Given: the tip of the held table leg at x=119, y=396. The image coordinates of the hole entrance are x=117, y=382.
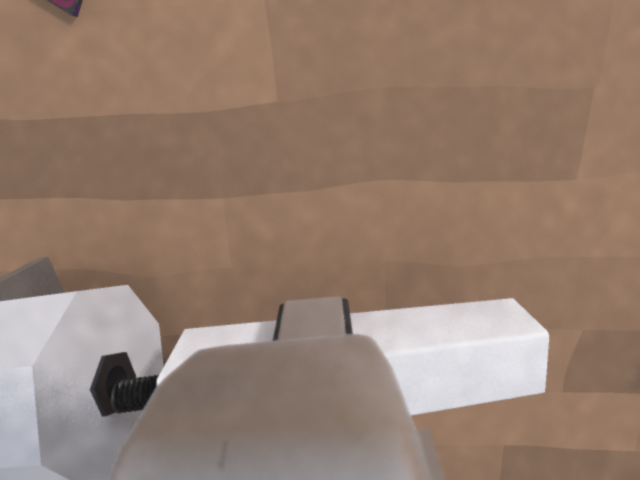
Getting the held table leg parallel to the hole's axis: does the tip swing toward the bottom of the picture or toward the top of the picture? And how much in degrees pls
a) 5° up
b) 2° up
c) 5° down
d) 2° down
b
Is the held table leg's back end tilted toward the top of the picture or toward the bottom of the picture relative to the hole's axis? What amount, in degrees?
2° up
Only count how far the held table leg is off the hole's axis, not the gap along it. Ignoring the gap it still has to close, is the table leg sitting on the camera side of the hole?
Yes
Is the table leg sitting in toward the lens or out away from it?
in
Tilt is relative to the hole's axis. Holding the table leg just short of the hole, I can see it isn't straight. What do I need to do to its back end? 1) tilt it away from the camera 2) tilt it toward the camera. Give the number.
2
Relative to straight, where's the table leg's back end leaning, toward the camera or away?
It's leaning away from the camera.
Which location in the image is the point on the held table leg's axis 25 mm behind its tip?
x=220, y=383
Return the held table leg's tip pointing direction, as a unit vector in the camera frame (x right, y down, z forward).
[-0.99, 0.14, 0.02]
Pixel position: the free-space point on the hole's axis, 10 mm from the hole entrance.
x=153, y=378
